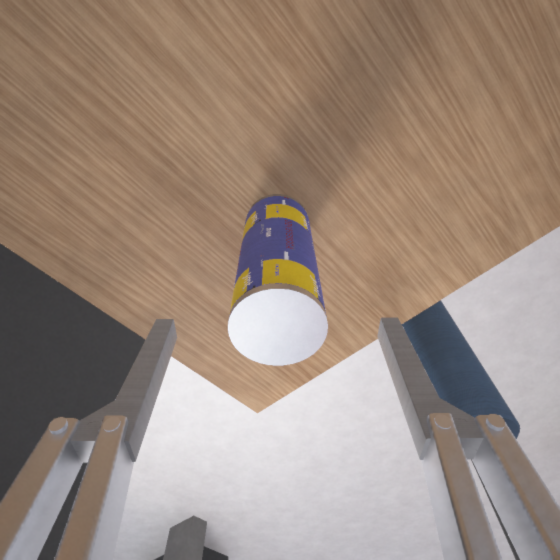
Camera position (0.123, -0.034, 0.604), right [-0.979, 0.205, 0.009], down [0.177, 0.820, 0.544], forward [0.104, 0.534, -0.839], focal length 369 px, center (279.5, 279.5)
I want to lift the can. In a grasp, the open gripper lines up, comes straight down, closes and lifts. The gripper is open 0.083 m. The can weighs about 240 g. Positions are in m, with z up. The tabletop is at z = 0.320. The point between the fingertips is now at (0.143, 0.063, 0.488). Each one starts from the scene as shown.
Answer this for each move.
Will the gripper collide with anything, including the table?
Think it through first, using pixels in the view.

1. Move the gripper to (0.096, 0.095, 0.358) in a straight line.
Path of the gripper's tip: (277, 328) to (348, 234)
Height above the table: 0.168 m to 0.038 m
After 0.058 m, a finger hits the can at (237, 304).
Answer: Yes.

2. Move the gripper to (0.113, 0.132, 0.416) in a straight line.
Path of the gripper's tip: (277, 328) to (343, 327)
Height above the table: 0.168 m to 0.096 m
After 0.051 m, a finger hits the can at (238, 321).
Answer: Yes.
